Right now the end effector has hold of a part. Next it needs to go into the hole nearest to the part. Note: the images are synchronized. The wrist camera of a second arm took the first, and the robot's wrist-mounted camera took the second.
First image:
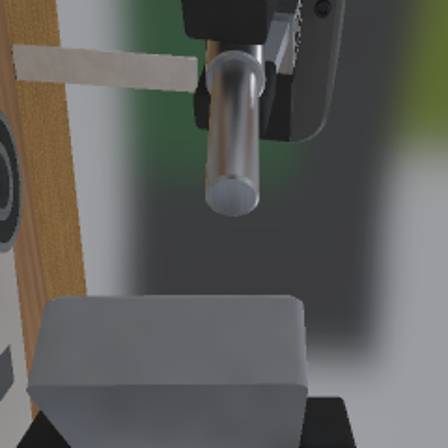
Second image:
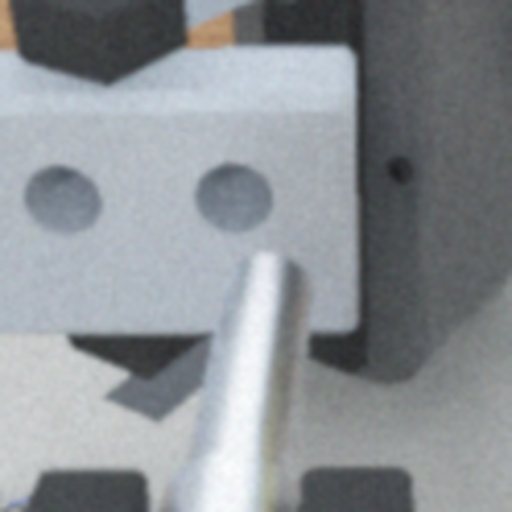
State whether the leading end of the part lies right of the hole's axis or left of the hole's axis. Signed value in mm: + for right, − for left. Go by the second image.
5.8
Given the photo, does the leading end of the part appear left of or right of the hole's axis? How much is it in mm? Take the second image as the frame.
5.8 mm right
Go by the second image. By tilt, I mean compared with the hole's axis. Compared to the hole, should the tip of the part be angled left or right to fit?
Left.
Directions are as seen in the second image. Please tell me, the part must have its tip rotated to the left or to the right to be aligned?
To the left.
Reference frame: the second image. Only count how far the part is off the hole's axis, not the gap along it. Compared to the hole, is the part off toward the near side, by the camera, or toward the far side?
Toward the near side, 4.4 mm.
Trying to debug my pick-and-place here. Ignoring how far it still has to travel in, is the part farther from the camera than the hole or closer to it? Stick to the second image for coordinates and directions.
Closer
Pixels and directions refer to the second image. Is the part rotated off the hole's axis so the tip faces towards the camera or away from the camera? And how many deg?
0.3 deg towards
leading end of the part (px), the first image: [232, 198]
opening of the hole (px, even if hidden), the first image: [211, 344]
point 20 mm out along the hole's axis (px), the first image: [215, 253]
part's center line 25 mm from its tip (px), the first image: [234, 113]
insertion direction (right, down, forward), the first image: [0.01, 0.87, -0.49]
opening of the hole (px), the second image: [234, 198]
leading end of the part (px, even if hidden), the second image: [269, 289]
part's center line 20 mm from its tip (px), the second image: [251, 396]
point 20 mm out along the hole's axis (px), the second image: [220, 279]
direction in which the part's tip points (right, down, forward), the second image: [0.05, -0.58, 0.81]
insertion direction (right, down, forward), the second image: [0.02, -0.58, 0.82]
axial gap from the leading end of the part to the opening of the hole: 27.5 mm
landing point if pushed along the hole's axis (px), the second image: [281, 176]
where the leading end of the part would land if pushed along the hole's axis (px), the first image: [229, 323]
